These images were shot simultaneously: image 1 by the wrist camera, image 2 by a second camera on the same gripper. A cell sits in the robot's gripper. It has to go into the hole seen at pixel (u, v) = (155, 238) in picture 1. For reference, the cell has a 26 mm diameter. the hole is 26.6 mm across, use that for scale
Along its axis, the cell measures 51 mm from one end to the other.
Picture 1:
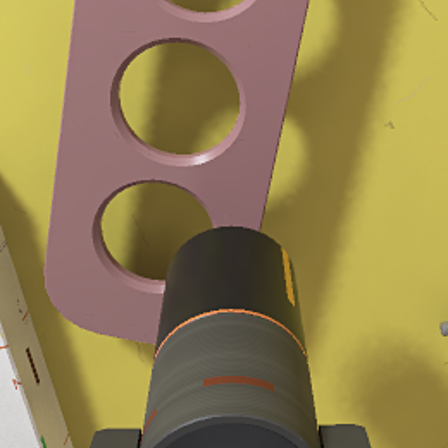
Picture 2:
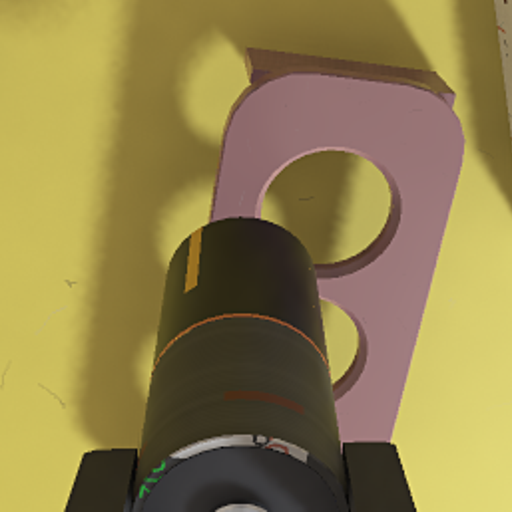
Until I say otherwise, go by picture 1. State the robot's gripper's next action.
Swing the cell's back end 5° left, pivoting on its leading end. Move the cell 18 mm left and 6 mm away from the camera. Then push it straight in.
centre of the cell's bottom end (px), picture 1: (231, 282)
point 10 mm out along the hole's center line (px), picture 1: (147, 261)
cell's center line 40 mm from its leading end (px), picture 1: (230, 436)
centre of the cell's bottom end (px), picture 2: (241, 281)
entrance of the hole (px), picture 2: (328, 214)
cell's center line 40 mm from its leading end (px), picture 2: (240, 460)
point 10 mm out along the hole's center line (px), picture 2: (338, 241)
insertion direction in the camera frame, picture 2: [-0.11, -0.29, 0.95]
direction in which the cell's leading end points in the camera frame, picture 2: [-0.03, -0.29, 0.96]
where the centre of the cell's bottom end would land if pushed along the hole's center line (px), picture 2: (233, 226)
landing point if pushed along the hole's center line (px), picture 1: (238, 235)
